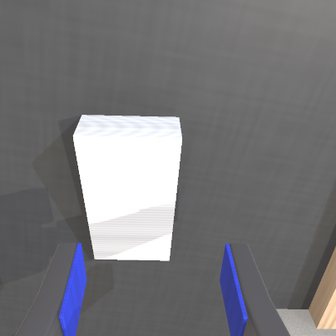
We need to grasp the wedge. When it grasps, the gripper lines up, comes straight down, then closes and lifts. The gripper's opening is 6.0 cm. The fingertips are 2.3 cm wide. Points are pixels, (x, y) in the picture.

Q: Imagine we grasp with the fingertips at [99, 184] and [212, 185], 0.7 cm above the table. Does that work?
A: No.
